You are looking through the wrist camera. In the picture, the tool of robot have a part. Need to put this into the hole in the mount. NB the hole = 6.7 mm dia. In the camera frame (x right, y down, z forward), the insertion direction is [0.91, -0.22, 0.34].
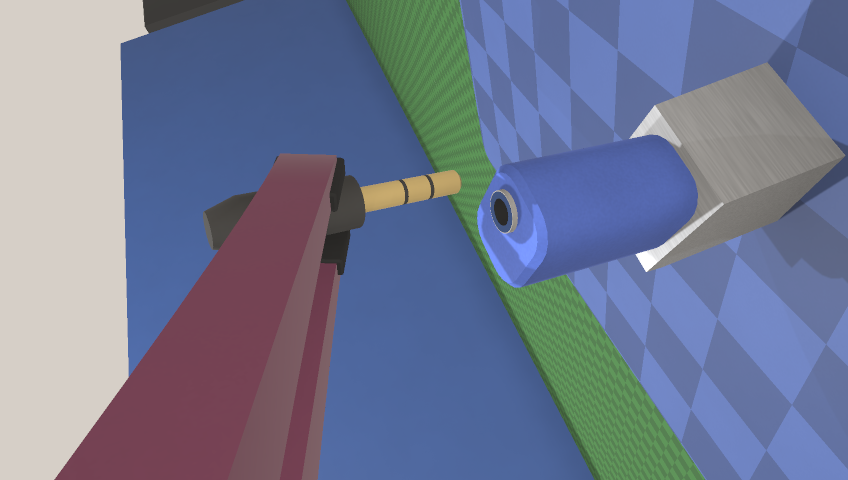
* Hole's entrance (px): (501, 212)
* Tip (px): (457, 181)
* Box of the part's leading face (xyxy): [452, 172, 461, 189]
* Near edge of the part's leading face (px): (461, 179)
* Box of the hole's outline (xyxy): [494, 198, 508, 225]
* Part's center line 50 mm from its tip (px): (273, 217)
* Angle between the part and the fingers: 60°
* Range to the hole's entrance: 14.2 cm
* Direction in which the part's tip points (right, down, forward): [0.87, -0.21, 0.45]
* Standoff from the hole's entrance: 1 mm
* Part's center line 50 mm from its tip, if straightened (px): (269, 220)
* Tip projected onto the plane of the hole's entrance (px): (461, 180)

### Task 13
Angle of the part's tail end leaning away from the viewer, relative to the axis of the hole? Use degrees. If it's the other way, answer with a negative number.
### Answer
-7

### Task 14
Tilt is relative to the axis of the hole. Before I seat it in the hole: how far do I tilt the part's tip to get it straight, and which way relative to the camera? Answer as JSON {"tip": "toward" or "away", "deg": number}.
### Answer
{"tip": "toward", "deg": 7}

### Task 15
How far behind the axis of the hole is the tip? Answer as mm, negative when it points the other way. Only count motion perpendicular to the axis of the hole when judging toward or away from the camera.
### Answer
18
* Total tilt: 7°
